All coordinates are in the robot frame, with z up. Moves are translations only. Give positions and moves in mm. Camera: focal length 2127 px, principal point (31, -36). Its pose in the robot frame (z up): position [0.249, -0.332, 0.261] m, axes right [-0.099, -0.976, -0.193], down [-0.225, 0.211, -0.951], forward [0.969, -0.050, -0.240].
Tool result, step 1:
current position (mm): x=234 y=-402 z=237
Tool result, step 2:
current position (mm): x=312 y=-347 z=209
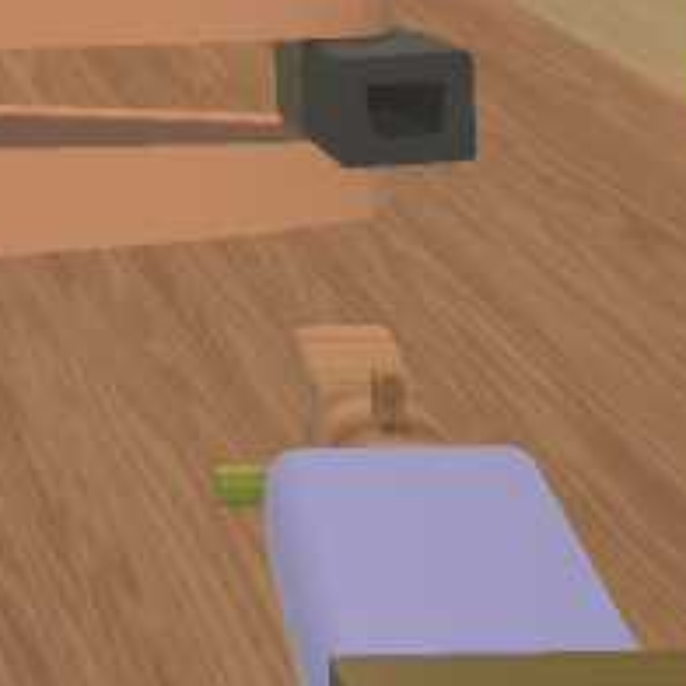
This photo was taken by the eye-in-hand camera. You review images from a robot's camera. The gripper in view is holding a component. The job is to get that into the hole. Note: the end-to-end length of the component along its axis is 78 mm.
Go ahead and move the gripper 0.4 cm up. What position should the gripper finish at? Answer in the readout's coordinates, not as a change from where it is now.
x=312 y=-347 z=213

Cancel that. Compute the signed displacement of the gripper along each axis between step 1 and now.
x=78 y=55 z=-28
